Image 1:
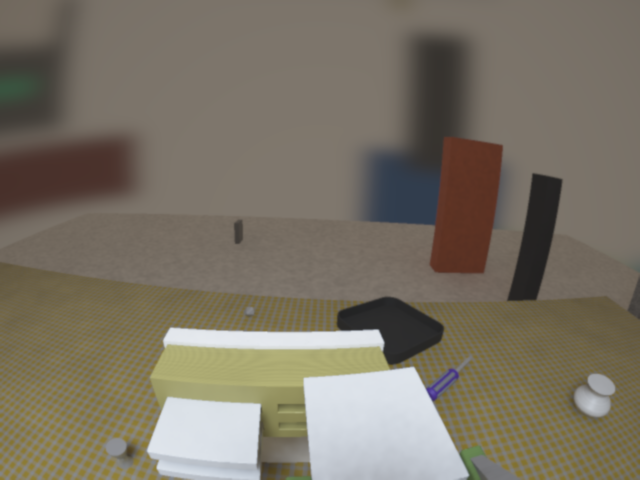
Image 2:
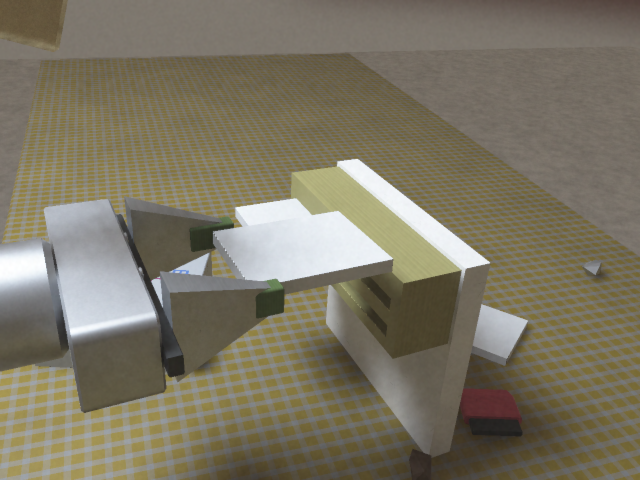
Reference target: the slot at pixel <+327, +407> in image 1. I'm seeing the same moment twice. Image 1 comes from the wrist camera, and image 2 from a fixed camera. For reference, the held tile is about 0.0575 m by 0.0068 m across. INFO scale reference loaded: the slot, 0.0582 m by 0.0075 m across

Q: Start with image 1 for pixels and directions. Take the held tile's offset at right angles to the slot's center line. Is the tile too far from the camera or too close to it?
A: Too close to the camera, by 29.2 mm.
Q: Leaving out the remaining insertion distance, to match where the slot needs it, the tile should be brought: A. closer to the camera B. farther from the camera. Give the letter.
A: B
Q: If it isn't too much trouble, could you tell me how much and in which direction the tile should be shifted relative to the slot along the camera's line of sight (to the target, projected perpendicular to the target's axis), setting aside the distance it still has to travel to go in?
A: 29.2 mm away from the camera
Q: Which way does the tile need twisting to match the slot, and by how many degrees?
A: Clockwise, 2.6°
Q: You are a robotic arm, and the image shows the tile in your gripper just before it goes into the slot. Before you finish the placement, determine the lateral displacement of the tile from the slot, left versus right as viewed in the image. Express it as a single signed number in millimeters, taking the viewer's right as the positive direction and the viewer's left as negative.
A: +21.0 mm
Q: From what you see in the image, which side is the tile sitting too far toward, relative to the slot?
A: The right
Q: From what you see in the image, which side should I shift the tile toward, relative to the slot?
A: The left
